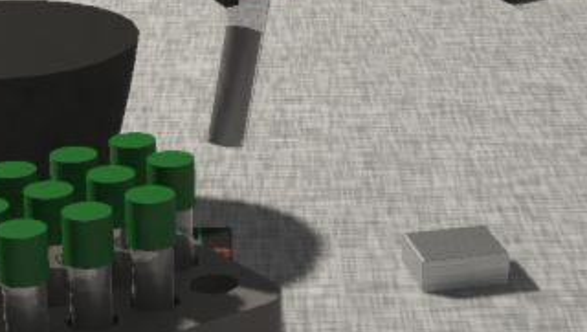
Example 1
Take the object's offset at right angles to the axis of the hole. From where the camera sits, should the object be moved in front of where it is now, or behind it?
behind
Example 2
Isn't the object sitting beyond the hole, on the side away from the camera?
No
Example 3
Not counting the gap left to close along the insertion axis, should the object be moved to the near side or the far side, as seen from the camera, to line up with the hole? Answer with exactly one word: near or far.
far
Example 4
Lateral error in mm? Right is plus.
3 mm
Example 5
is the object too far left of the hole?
no
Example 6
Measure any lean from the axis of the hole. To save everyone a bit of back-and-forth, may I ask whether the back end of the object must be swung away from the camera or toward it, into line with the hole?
Toward
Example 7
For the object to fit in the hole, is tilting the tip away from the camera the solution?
Yes
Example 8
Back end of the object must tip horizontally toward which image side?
Left
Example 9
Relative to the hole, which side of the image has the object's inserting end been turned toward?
Left
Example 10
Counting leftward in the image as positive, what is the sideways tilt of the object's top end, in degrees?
-11°
